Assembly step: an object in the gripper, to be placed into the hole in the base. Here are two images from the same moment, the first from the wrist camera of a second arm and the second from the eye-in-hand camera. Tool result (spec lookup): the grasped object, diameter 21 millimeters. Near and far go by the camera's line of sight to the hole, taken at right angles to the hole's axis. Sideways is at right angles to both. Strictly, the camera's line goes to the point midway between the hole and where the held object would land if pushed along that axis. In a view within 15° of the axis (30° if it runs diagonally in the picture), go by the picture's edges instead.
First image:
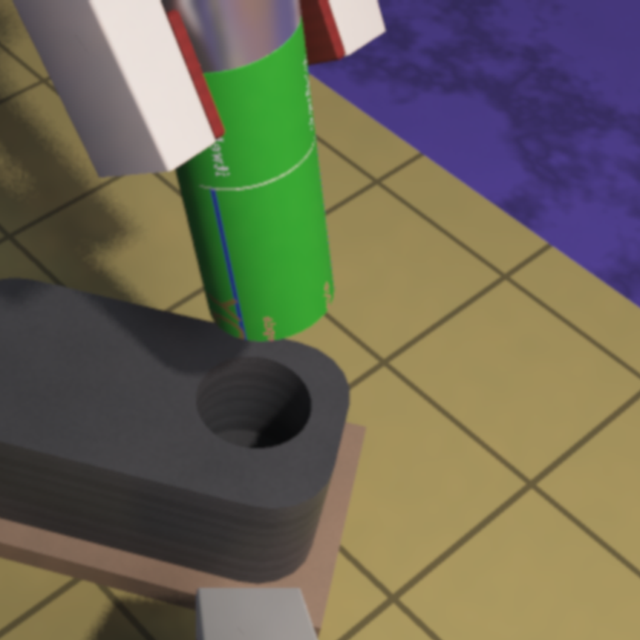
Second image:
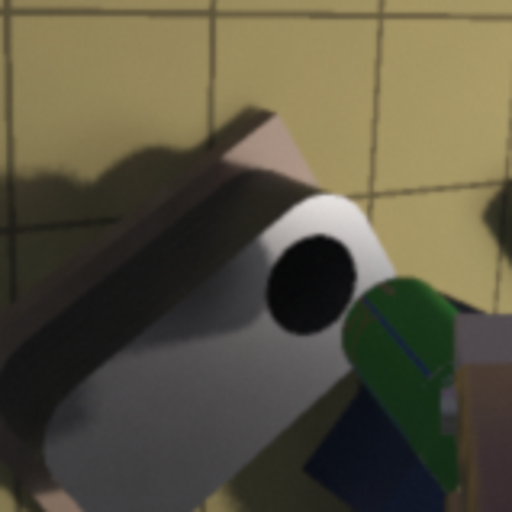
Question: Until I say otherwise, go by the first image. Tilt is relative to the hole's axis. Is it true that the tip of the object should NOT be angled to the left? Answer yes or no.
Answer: no
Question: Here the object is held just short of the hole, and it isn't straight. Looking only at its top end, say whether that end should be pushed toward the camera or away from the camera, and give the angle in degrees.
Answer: Toward the camera, 2°
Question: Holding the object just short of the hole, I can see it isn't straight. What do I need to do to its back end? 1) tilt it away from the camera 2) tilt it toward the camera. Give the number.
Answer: 2
